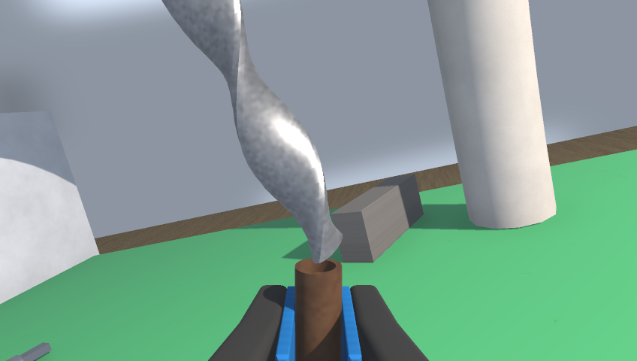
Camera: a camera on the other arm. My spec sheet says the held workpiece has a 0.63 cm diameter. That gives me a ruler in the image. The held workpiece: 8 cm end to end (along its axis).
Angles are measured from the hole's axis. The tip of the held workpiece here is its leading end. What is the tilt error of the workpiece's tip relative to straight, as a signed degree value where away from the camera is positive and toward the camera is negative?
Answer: +2.9°

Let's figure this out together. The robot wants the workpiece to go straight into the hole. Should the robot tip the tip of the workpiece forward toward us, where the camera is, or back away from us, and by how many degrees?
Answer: Forward toward us, 2.9 degrees.

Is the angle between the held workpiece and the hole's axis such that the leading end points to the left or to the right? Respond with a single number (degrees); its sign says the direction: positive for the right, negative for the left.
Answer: 25.8

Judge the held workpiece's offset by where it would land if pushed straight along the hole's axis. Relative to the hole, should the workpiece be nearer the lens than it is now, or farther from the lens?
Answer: Farther

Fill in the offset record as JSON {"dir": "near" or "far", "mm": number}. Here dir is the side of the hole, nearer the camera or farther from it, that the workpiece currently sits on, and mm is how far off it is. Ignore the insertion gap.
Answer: {"dir": "near", "mm": 39}

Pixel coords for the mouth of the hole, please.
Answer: (318, 265)

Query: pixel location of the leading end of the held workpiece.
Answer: (328, 246)
